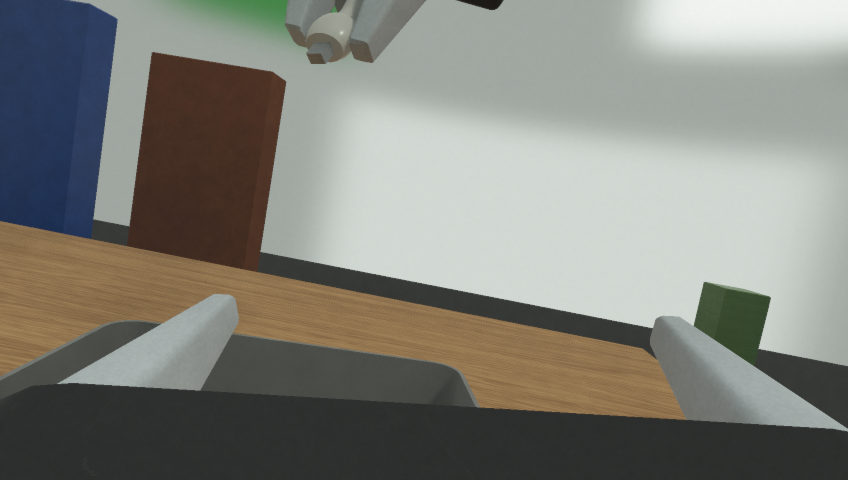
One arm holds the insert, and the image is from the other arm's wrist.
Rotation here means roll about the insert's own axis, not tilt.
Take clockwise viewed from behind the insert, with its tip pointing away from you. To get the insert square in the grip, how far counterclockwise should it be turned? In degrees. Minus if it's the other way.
16
